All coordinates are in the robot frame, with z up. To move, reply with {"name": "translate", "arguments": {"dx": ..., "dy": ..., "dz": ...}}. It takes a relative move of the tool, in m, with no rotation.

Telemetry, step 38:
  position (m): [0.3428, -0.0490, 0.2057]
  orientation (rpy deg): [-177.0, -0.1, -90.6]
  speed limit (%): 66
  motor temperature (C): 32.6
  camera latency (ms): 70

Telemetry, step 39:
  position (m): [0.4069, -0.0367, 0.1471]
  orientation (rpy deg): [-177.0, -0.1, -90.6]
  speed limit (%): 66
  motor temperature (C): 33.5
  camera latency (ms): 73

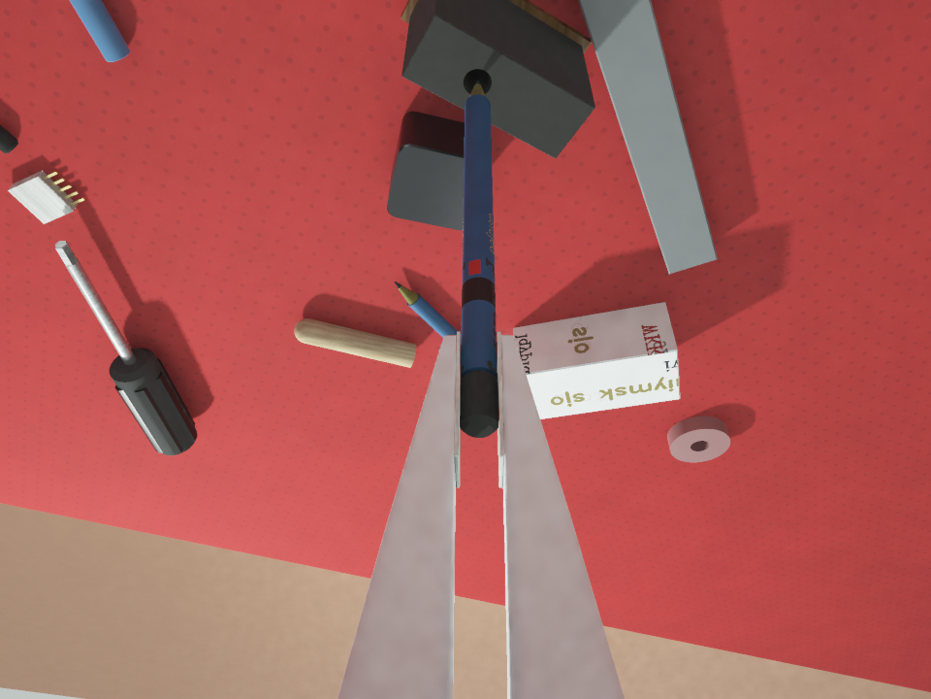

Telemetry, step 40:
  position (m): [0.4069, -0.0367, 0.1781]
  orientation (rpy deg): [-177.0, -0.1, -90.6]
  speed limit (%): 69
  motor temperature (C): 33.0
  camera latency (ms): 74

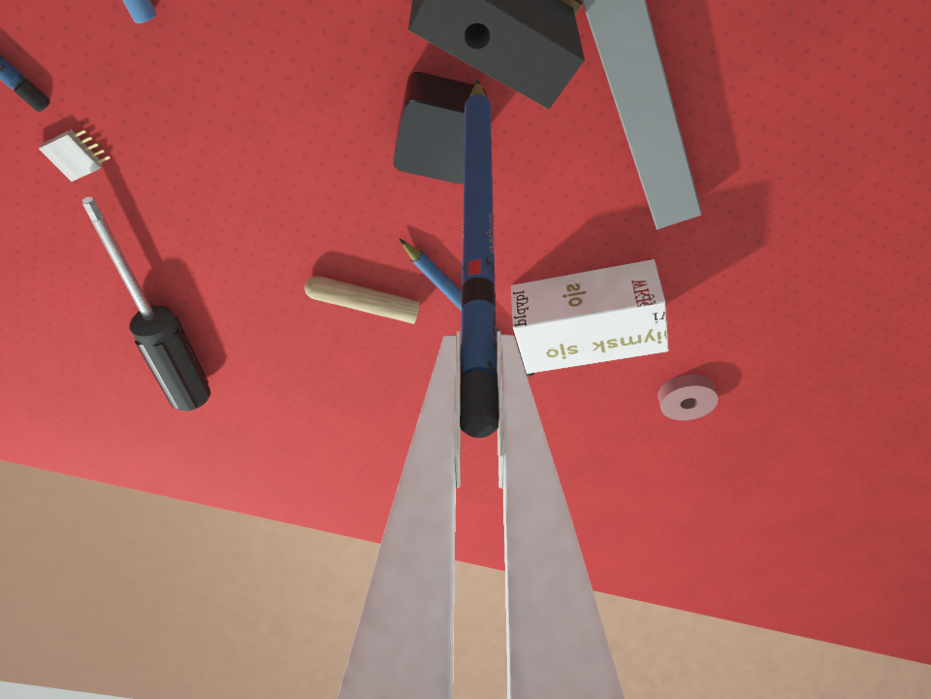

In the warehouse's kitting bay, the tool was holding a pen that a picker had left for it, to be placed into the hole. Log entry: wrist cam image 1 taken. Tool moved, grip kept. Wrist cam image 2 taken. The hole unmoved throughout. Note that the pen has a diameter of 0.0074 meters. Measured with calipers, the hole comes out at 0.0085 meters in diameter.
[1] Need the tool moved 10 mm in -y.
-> {"name": "translate", "arguments": {"dx": 0.0000, "dy": -0.0100, "dz": 0.0000}}
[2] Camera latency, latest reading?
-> 74 ms
